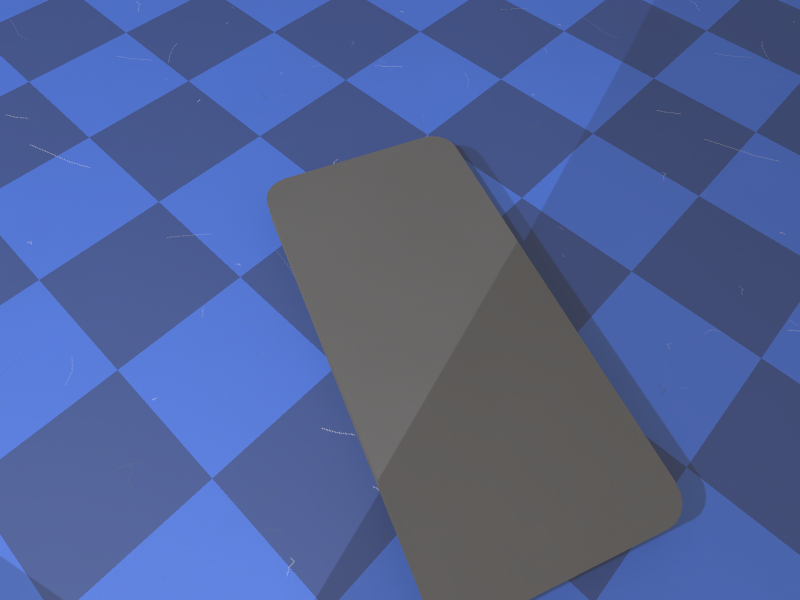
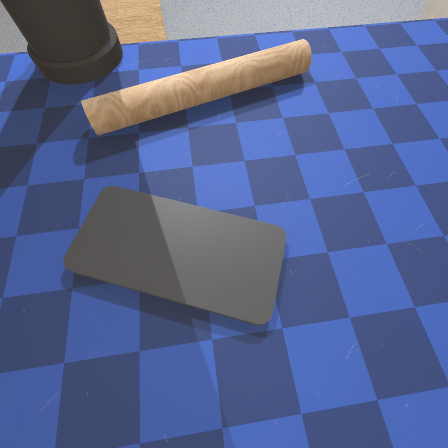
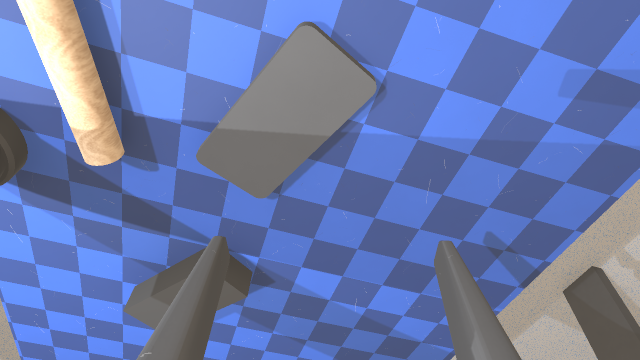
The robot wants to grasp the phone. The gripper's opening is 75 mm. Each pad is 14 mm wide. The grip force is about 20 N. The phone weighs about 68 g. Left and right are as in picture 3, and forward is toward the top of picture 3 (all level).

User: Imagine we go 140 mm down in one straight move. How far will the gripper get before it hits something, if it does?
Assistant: All the way
